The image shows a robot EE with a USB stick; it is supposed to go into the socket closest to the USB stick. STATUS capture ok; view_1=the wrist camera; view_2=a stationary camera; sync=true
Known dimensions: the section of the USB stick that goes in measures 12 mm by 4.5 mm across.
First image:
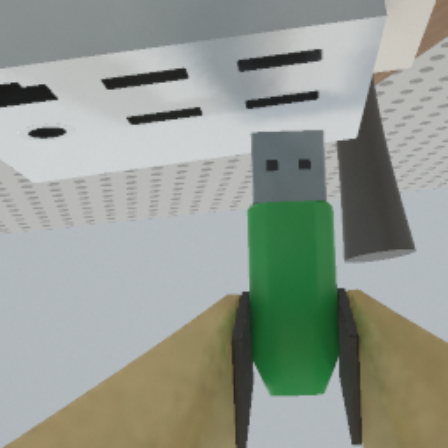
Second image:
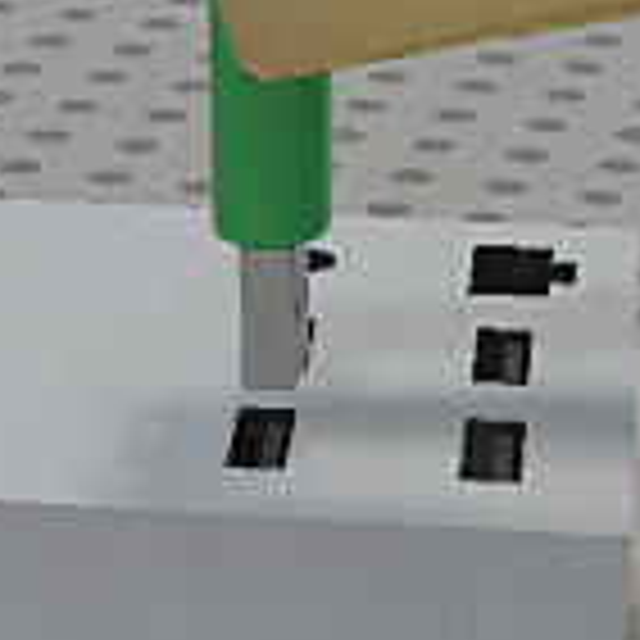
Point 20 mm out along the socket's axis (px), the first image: [299, 215]

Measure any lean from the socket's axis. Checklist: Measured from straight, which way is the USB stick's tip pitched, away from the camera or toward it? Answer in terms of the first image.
The tip is pitched 2° toward the camera.
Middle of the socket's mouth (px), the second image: [261, 438]
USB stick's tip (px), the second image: [275, 368]
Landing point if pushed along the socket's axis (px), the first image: [282, 98]
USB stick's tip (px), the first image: [287, 133]
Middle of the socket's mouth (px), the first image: [282, 100]
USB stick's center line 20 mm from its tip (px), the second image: [272, 128]
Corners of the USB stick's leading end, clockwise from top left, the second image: [255, 347], [308, 347], [296, 390], [240, 390]
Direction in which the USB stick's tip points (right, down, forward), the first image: [-0.04, -0.98, 0.19]
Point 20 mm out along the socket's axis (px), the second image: [266, 210]
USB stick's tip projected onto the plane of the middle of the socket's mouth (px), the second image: [273, 438]

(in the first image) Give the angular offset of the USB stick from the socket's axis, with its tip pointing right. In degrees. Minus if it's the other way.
+6

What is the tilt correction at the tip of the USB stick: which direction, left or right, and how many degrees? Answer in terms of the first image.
Left, 6°

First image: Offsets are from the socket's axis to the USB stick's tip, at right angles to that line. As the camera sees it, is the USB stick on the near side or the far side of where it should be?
the near side

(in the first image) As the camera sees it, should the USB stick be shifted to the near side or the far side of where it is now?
the far side
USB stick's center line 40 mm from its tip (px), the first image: [296, 381]

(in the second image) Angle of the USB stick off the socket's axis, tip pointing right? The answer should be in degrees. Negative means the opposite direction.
+2

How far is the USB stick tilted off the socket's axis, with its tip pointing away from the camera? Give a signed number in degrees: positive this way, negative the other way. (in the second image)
-6

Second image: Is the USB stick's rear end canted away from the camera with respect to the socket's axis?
Yes
